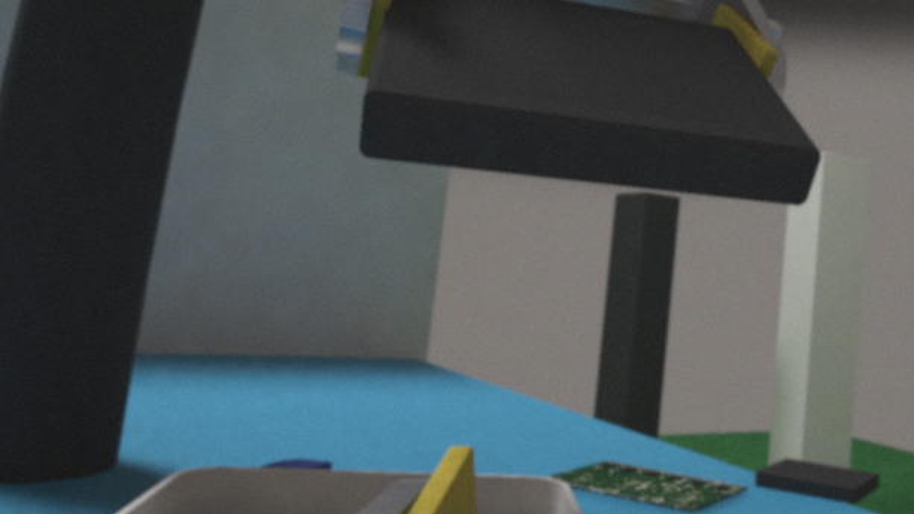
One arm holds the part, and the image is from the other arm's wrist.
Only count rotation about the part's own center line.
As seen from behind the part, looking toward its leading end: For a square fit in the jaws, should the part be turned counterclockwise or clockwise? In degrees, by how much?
6° counterclockwise
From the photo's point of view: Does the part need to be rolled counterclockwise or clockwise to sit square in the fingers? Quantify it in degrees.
6° clockwise
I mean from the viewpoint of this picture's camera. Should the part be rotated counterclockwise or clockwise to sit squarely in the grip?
Clockwise
